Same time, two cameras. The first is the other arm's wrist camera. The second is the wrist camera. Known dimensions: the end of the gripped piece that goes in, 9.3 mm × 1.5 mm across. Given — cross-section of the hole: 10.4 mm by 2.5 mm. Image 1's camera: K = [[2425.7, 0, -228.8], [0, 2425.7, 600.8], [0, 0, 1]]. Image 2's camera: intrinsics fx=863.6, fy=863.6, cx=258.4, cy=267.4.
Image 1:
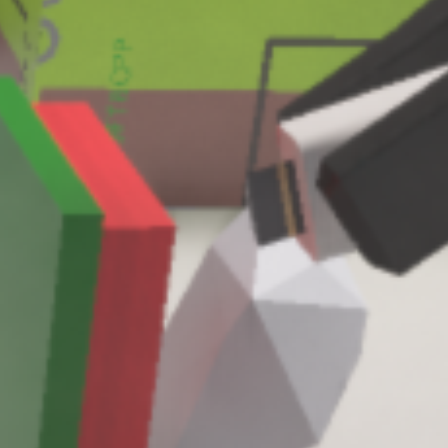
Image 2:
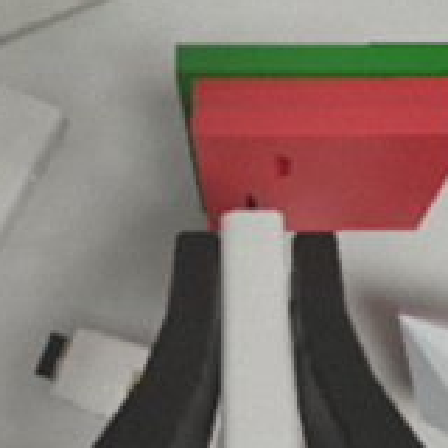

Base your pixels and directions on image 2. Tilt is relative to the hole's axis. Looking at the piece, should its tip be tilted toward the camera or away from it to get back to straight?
toward
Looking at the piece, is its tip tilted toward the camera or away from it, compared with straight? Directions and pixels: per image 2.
away
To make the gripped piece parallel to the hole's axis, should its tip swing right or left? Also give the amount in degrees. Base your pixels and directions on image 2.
Right, 2°
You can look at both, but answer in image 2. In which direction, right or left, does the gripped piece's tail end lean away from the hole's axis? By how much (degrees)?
Right, 2°
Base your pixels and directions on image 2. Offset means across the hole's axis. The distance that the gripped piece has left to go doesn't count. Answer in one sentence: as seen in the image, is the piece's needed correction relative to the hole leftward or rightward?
Its needed correction is rightward.
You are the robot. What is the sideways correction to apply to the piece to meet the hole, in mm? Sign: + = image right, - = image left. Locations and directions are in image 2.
+4.7 mm
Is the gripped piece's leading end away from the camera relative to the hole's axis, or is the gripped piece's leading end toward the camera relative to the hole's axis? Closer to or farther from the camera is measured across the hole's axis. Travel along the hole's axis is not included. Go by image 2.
Toward
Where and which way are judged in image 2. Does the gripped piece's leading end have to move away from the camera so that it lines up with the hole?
Yes
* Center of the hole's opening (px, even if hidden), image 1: x=131, y=286
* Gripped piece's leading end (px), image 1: x=250, y=209
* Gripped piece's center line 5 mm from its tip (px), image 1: x=292, y=195
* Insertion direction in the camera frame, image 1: [-0.99, 0.03, -0.13]
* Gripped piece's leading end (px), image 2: x=251, y=211
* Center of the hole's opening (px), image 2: x=282, y=167
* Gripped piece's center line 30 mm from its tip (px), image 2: x=258, y=404
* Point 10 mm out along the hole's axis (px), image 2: x=282, y=227
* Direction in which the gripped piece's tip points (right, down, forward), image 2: [-0.03, -0.84, 0.54]
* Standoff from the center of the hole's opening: 11.1 mm
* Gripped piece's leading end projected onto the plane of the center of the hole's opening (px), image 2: x=251, y=139
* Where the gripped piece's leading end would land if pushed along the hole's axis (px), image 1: x=154, y=210
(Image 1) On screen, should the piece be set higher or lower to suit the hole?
lower
